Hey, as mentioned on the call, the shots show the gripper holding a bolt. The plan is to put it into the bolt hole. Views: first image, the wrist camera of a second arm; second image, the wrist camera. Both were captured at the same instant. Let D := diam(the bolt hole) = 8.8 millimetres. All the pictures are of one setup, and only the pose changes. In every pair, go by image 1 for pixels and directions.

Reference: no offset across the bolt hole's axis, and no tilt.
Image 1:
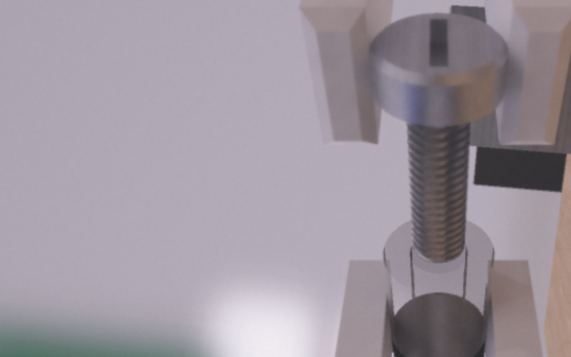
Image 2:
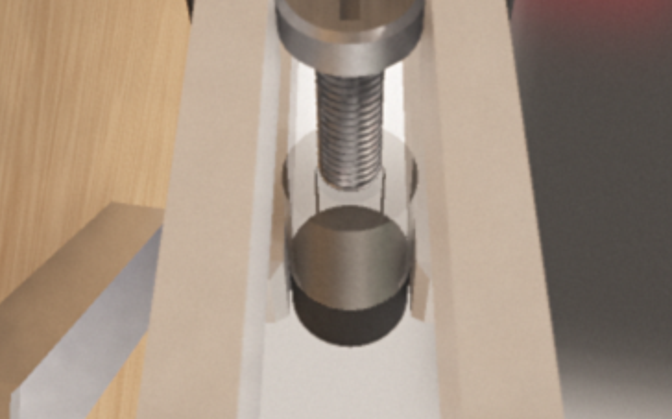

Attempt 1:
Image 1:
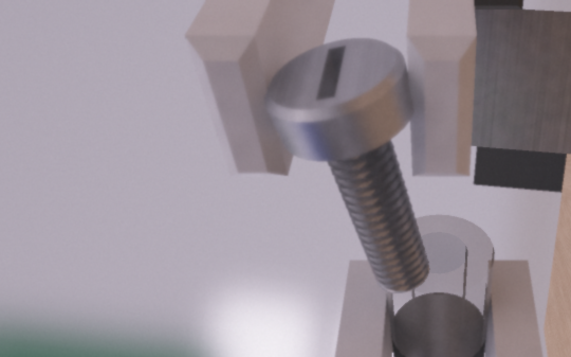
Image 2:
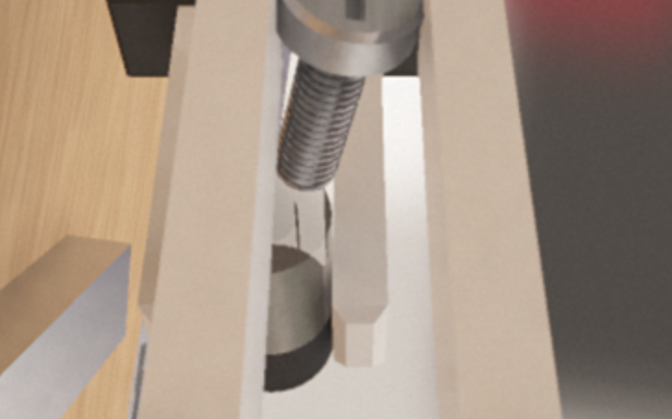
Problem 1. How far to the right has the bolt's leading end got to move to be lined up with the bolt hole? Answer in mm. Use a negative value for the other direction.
+5.2

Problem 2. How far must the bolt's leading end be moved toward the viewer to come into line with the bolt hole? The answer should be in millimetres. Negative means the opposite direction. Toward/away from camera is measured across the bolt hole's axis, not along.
-5.7
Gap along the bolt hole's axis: 1.6 mm
